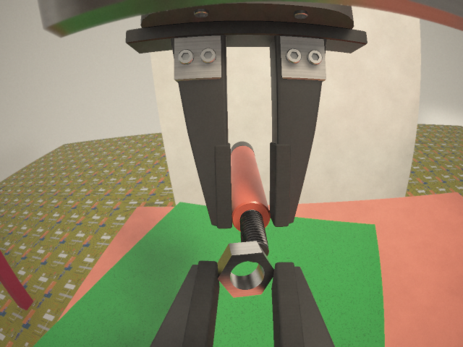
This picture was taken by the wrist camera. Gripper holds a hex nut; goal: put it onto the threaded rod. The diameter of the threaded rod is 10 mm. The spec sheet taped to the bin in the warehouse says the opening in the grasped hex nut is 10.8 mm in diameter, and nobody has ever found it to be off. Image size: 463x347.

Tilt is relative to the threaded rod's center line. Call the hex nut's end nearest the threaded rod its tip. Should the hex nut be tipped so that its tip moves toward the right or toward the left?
Its tip should move toward the right.
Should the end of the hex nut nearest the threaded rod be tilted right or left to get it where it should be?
right
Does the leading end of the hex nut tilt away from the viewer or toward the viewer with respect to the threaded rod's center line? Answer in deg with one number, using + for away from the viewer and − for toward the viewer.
12
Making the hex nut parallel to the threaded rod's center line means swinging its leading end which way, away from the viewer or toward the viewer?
toward
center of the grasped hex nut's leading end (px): (242, 262)
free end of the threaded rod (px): (255, 253)
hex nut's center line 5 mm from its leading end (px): (245, 270)
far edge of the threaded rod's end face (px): (256, 262)
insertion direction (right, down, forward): [-0.01, -0.39, 0.92]
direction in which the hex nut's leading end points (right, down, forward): [-0.12, -0.18, 0.98]
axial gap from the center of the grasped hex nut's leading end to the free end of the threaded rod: 5 mm
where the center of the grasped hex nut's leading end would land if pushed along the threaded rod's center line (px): (242, 253)
